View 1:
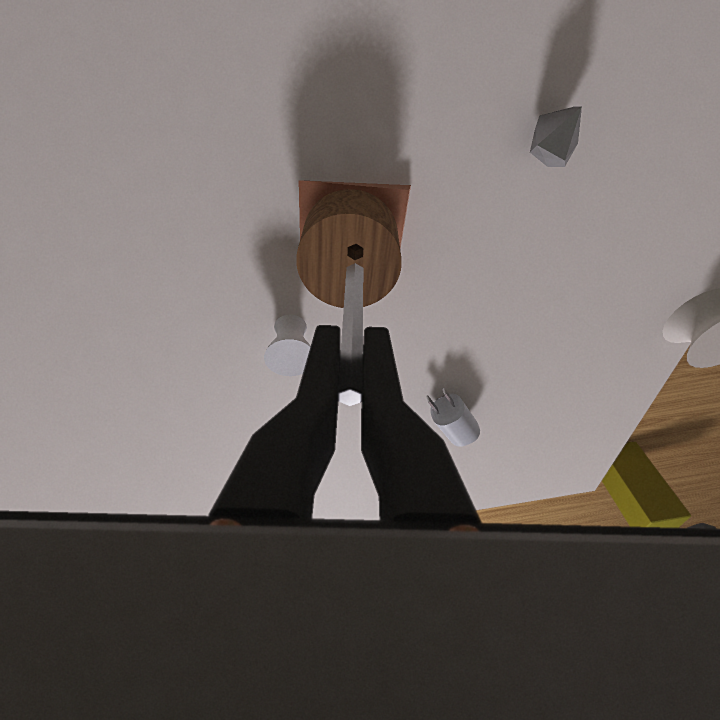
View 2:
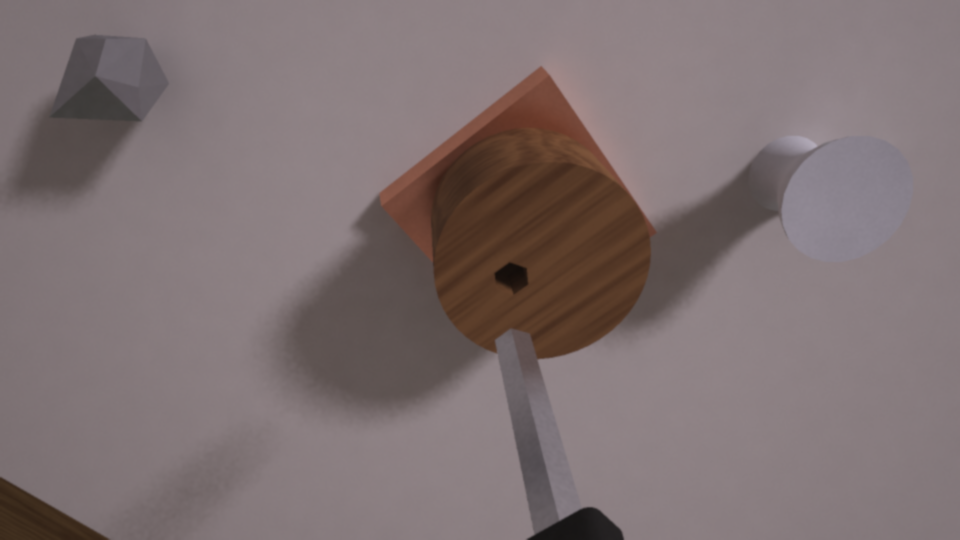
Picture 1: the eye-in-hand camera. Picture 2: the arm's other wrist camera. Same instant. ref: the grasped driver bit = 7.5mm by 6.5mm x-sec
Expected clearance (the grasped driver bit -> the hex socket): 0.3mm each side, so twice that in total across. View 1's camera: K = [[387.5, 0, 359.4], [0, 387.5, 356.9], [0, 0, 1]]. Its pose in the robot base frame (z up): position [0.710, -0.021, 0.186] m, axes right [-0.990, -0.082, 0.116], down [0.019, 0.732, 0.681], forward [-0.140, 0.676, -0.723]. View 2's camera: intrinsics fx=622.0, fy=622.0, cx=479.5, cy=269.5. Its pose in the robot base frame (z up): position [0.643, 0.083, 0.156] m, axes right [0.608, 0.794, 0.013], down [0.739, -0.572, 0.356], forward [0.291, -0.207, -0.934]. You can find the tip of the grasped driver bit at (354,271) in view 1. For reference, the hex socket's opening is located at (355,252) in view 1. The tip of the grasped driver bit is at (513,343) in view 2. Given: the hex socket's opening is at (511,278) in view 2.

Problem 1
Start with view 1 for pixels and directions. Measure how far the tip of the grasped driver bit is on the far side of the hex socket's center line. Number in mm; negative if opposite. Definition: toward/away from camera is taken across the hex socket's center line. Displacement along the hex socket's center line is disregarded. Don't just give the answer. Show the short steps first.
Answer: View 1: tip at (354,271), hex socket at (355,252)
View 2: tip at (513,343), hex socket at (511,278)
Let g be the gap along the axis, d the offset away from view 1's camera, and s the offset to the right in view 1
s ≈ 0.0 mm
In view 1 it looks 7.2 mm out along the axis: 0.46 g + 0.89 d = 7.2
In view 2 it looks 11.7 mm out along the axis: 0.48 g - 0.35 d - 0.8 s = 11.7
Solving: g = 22.0 mm, d = -3.3 mm
=> -3.3
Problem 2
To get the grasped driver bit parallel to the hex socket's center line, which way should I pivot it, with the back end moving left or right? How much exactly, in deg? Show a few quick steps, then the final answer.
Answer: Tip at (354,271)
50 mm back along its center line: (351,358)
If it were straight, that would be at (351,358)
The difference has a component of 0.0 px left
At about 3.38 px/mm, that's 0.0 / 3.38 = 0.0 mm
Its back end leans asin(0.0 / 50) = 0° that way
=> 0 degrees
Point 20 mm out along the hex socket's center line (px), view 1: (354,275)
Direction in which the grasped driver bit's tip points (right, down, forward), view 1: [0.01, -0.68, 0.74]
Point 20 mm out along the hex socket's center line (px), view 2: (525,327)
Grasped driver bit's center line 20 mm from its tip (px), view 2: (530,414)
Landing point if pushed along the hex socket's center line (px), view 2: (499,287)
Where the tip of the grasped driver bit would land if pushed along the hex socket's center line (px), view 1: (355,244)
